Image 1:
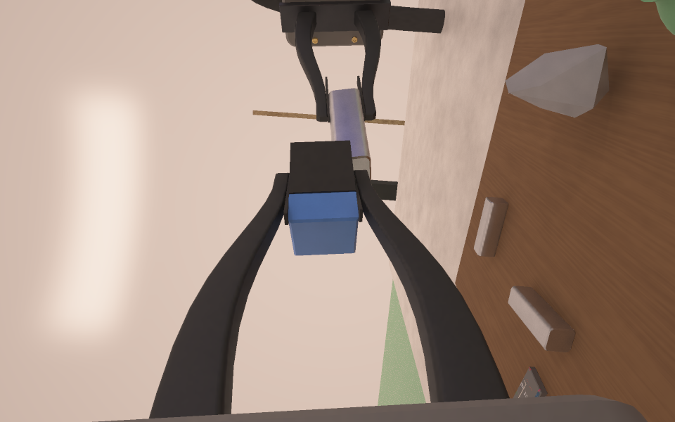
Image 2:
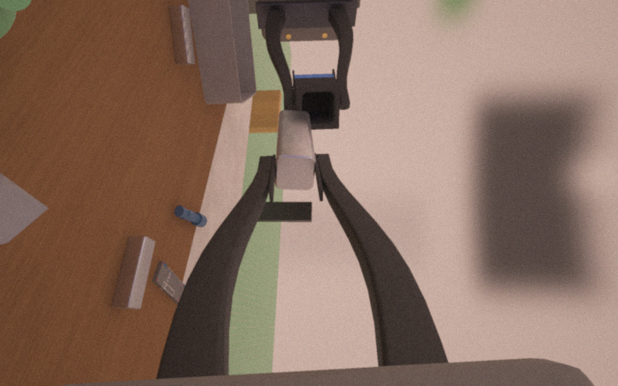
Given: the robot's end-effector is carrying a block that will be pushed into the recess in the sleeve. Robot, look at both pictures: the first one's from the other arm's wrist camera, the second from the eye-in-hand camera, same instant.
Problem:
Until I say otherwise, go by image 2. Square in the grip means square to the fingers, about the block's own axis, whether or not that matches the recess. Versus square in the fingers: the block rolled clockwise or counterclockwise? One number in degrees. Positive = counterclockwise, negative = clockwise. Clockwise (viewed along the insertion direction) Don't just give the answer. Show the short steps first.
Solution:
Across its tip, its midline runs from (279, 123) to (307, 125)
Square in the fingers, that would run from (279, 125) to (307, 124)
So it's rolled about 6° clockwise
Answer: -6
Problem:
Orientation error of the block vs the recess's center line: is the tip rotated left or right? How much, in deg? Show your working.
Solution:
Tip at (293, 124)
50 mm back along its center line: (294, 161)
If it were straight, that would be at (294, 155)
The difference has a component of 1.5 px left
At about 1.95 px/mm, that's 1.5 / 1.95 = 0.8 mm
Its back end leans asin(0.8 / 50) = 1° that way, so its tip points right
Answer: 1° right
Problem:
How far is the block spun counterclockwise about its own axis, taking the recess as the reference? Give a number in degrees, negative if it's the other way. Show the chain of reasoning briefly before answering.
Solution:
Across its tip, its midline runs from (279, 123) to (307, 125)
Matched to the recess, that would run from (279, 125) to (307, 124)
So it's rolled about 6° clockwise
Answer: -6
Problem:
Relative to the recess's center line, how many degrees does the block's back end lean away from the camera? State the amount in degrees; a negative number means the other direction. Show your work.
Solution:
If it were straight, the block would be seen about 18° from end-on
It's seen about 22° from end-on
Its back end leans 22 - 18 = 4° away from the camera, so its tip points toward the camera
Answer: 4
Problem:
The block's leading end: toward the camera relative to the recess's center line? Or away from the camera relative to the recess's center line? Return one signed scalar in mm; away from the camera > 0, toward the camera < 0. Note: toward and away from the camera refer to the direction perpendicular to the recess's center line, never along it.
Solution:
7.0
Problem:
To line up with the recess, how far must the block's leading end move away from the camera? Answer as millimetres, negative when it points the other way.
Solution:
-7.0
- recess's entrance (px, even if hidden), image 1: (321, 162)
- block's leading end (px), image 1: (352, 172)
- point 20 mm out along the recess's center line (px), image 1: (320, 134)
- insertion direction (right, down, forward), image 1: [0.05, 0.80, -0.59]
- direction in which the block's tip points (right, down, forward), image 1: [0.04, 0.76, -0.65]
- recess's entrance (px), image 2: (318, 108)
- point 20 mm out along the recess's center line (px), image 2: (320, 118)
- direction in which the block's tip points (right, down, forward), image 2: [-0.04, -0.55, 0.83]
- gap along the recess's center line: 1.3 mm
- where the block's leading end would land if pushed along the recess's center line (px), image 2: (293, 124)
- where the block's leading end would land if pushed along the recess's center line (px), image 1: (352, 173)
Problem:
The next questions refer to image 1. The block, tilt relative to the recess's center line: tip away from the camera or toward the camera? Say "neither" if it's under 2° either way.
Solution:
toward
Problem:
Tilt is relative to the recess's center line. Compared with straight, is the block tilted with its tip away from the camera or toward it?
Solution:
It's tilted with its tip toward the camera.
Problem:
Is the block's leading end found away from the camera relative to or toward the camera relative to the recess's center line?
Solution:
away
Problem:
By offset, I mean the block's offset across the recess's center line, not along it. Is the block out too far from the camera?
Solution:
Yes
